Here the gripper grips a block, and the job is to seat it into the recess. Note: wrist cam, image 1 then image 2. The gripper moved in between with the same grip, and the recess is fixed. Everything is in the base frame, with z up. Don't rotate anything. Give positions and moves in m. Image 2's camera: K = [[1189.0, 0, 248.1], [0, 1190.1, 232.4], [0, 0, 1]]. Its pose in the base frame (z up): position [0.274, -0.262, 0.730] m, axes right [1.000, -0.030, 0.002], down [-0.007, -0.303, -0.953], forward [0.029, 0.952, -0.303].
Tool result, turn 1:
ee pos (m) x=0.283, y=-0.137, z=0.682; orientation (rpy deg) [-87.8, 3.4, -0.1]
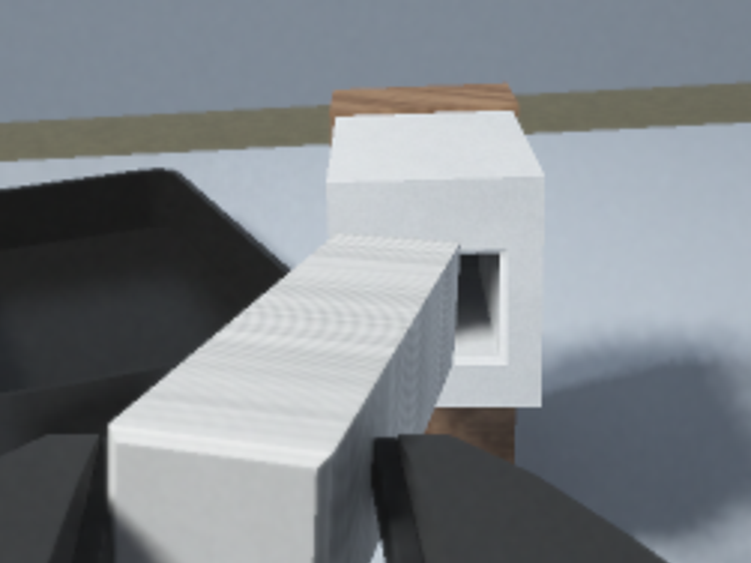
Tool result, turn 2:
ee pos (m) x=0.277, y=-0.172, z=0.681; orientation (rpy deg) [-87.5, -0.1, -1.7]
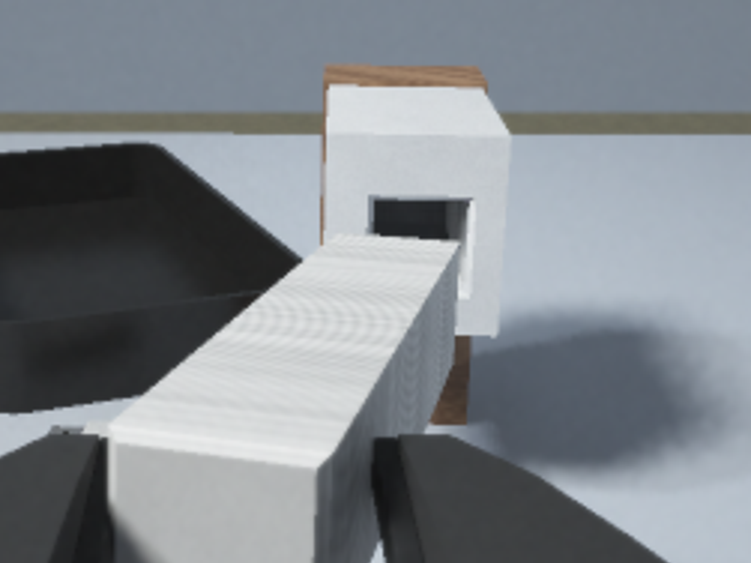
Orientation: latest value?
[-87.5, -0.1, -1.7]

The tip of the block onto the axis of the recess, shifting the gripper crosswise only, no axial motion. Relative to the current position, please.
x=0.008, y=-0.001, z=-0.015

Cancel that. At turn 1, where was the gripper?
x=0.283, y=-0.137, z=0.682

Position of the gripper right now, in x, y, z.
x=0.277, y=-0.172, z=0.681
